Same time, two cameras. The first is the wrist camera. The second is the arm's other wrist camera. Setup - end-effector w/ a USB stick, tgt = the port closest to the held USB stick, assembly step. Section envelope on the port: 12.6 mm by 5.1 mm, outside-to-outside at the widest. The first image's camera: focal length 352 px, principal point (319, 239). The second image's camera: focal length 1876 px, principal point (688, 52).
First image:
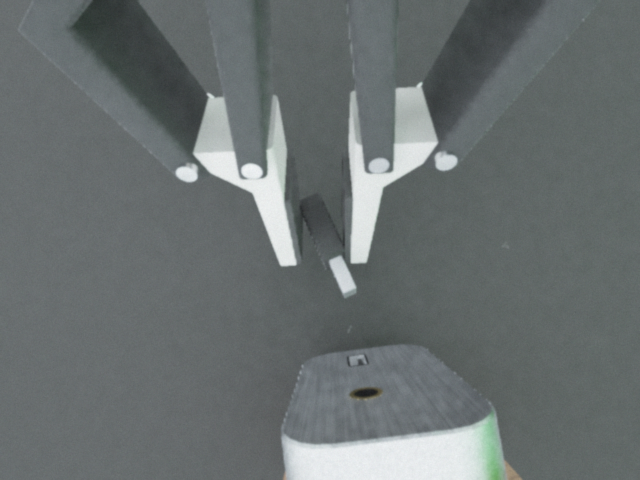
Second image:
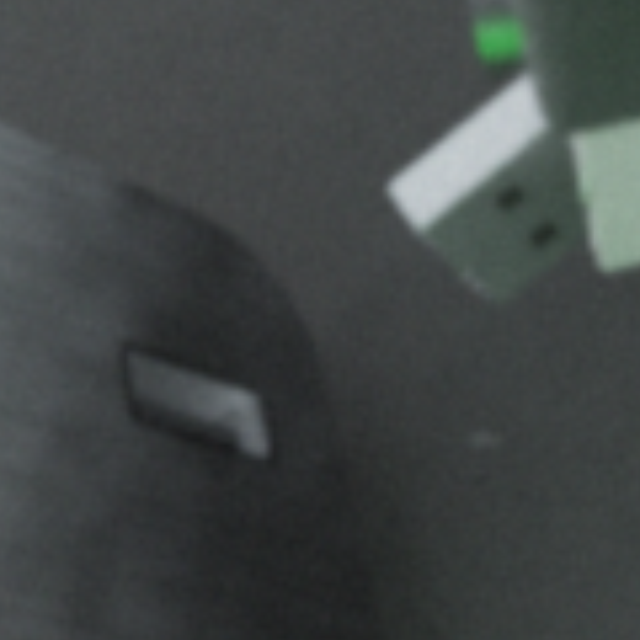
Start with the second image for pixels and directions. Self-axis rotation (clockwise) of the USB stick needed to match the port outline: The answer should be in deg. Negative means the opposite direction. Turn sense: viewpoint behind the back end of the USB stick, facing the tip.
0
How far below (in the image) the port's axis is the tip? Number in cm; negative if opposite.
0.06
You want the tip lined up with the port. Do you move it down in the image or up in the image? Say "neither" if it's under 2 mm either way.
neither
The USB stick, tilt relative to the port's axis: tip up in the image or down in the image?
Down
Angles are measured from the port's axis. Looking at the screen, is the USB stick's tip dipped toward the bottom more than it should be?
Yes
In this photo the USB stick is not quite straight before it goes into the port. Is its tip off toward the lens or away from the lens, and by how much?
Toward the lens, 19°
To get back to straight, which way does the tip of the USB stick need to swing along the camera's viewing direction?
Away from the camera
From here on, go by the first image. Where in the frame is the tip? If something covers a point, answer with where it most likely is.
(350, 293)
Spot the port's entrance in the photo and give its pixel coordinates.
(357, 360)
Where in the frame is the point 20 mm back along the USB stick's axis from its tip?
(326, 241)
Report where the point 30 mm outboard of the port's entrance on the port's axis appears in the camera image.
(344, 269)
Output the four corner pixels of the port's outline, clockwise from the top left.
(348, 356), (363, 354), (366, 364), (350, 366)
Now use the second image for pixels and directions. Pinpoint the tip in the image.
(443, 249)
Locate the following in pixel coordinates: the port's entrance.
(199, 405)
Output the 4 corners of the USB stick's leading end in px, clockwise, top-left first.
(385, 186), (468, 266), (498, 310), (416, 231)
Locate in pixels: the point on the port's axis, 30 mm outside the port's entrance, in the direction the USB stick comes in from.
(535, 176)
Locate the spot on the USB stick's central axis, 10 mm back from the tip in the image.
(562, 153)
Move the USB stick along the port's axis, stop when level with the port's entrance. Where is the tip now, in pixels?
(200, 414)
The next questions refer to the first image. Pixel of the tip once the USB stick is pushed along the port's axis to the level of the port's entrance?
(359, 359)
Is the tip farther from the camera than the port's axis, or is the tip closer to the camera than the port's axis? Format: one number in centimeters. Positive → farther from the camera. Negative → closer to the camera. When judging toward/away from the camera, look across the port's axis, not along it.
0.00
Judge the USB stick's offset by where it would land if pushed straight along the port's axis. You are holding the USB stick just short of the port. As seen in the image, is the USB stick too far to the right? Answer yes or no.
Yes
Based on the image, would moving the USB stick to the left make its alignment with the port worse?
No
